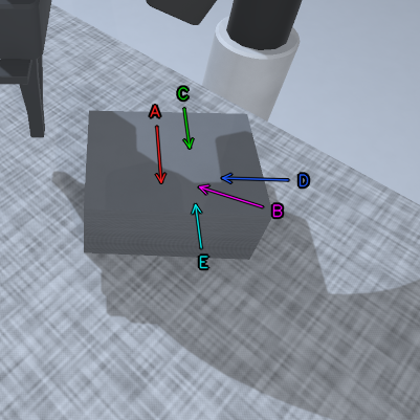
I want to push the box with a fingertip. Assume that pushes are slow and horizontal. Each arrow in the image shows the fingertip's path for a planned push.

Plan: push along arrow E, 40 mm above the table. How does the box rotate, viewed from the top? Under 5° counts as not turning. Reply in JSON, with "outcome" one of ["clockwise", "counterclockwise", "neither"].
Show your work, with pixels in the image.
The push goes from [201, 248] to [195, 204].
In the image, it goes mostly up.
The center of mass is at [166, 182]. Projected to the push's height, it's at [168, 173].
The push's line passes right of the center of mass.
Pushing up, right of the center of mass, turns it counterclockwise.
Answer: {"outcome": "counterclockwise"}
